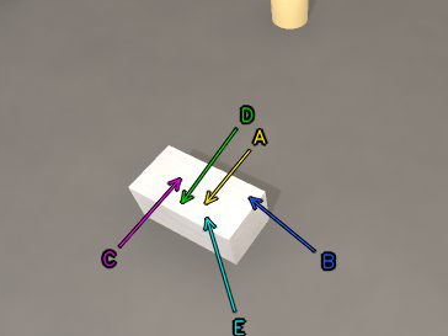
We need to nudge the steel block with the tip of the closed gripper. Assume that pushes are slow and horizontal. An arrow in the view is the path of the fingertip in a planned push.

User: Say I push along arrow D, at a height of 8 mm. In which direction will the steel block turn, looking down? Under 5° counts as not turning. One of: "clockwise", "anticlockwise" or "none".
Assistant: anticlockwise
